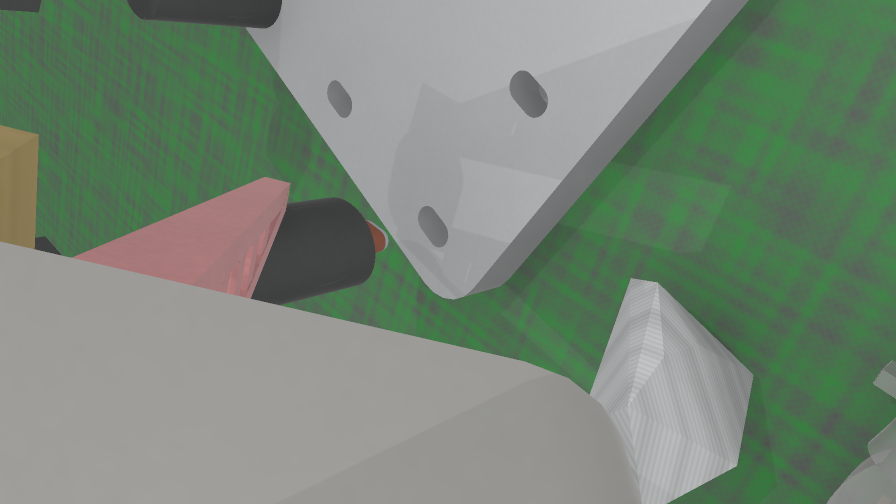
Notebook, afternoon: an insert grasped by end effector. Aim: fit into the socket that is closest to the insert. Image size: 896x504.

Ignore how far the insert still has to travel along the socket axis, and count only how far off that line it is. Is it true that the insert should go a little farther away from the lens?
No

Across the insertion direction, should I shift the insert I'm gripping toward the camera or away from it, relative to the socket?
I should shift it toward the camera.

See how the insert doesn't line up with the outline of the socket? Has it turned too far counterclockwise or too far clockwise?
counterclockwise
